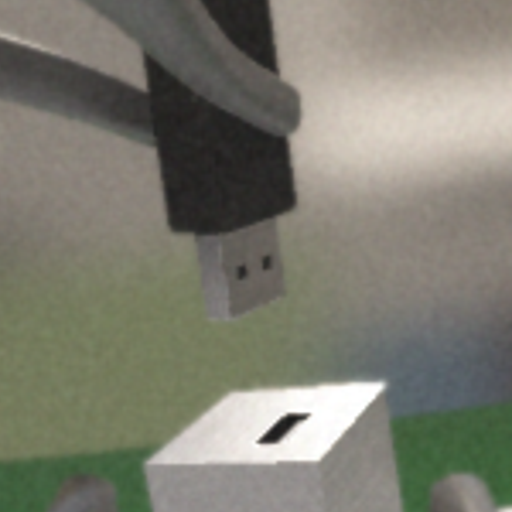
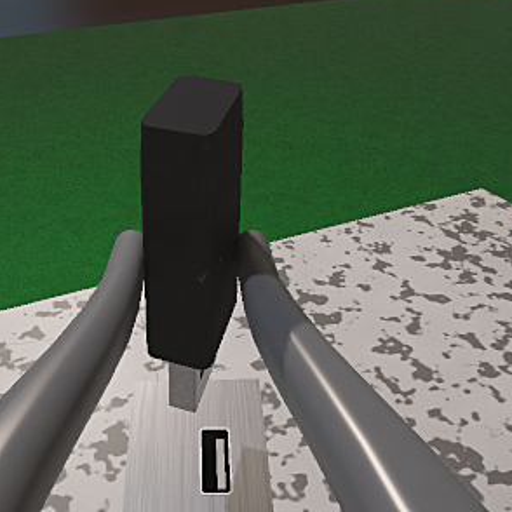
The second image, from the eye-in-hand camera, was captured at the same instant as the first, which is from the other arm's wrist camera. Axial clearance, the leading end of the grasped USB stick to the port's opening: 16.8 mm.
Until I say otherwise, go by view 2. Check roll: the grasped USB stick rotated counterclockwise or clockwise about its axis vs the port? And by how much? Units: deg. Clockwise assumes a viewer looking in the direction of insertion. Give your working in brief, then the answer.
Across its leading end, its midline runs from [180, 377] to [206, 384]
Matched to the port, that would run from [180, 381] to [207, 381]
So it's rolled about 18° clockwise
Final answer: 18° clockwise
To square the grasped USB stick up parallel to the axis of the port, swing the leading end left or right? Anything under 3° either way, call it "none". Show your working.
Leading end at [193, 381]
50 mm back along its center line: [194, 112]
If it were straight, that would be at [181, 109]
The difference has a component of 12.3 px right
At about 7.44 px/mm, that's 12.3 / 7.44 = 1.7 mm
Its back end leans asin(1.7 / 50) = 2° that way, so its leading end points left
Final answer: none
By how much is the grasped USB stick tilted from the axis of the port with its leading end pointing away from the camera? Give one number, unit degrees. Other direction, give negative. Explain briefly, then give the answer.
If it were straight, the grasped USB stick would be seen about 43° from end-on
It's seen about 42° from end-on
Its back end leans 43 - 42 = 1° closer to the camera, so its leading end points farther from the camera
Final answer: +1
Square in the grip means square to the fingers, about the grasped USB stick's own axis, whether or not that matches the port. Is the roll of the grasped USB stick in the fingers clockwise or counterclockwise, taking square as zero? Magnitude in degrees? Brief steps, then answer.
Across its leading end, its midline runs from [180, 377] to [206, 384]
Square in the fingers, that would run from [180, 381] to [207, 381]
So it's rolled about 18° clockwise
Final answer: 18° clockwise
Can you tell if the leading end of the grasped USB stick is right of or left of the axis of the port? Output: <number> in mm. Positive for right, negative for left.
-3.2
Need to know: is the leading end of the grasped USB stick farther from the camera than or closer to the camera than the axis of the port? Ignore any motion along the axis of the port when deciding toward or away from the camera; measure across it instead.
farther
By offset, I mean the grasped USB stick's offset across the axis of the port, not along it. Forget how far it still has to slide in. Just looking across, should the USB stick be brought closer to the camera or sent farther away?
closer
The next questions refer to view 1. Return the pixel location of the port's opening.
[285, 427]
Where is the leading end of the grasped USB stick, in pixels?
[247, 307]
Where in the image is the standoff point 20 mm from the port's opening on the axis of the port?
[261, 285]
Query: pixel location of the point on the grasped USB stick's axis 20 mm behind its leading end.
[226, 162]
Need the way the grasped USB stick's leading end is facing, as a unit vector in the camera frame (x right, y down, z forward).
[0.14, 0.97, 0.19]
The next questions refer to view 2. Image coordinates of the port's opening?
[215, 459]
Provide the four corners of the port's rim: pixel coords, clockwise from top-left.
[201, 429], [227, 429], [230, 492], [202, 493]
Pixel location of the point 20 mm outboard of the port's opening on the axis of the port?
[213, 374]
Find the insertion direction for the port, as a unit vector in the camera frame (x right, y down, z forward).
[0.03, 0.91, 0.42]
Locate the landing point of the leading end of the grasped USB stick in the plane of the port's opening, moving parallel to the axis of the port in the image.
[196, 451]
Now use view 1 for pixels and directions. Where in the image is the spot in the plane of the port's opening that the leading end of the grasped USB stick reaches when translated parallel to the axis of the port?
[267, 424]
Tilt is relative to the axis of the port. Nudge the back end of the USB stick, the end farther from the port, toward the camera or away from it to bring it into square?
Away from it
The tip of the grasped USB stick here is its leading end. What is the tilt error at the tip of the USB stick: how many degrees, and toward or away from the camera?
2° away from the camera
